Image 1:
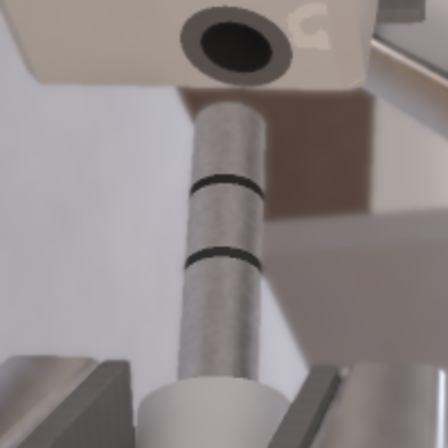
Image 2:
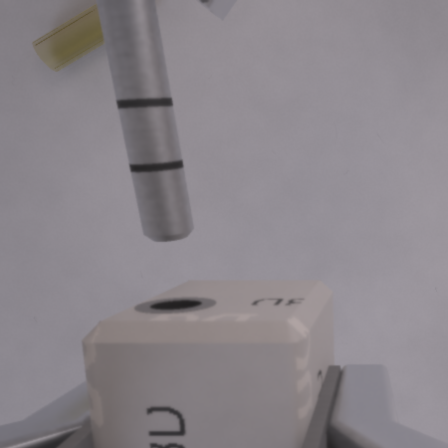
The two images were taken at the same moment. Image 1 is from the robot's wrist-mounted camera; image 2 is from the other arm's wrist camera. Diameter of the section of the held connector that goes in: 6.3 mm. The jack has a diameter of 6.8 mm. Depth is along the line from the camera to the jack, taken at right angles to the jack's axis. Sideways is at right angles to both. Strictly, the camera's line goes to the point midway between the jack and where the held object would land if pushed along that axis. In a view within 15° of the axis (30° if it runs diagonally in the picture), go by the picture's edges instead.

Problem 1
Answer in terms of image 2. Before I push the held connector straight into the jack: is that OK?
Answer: Not yet. Tilt the held connector's tail end 6 degrees right and 6 degrees to the far side, pivoting on its tip. Shift the held connector 1.3 mm to the far side. Then guide it straight in.
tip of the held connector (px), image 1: [230, 117]
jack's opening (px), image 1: [236, 47]
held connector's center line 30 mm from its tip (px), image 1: [216, 413]
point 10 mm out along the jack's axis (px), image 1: [216, 124]
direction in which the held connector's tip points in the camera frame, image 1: [-0.11, -0.80, 0.59]
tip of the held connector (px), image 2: [170, 237]
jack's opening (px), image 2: [176, 305]
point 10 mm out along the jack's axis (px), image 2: [170, 232]
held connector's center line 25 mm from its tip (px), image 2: [131, 32]
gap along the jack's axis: 9.4 mm
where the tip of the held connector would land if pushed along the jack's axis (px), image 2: [175, 306]
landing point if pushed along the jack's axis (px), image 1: [248, 44]

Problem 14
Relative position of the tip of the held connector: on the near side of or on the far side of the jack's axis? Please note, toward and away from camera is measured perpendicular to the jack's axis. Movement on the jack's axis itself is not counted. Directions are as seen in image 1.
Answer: near side

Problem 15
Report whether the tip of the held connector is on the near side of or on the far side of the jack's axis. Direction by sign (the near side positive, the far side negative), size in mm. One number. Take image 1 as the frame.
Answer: +0.8
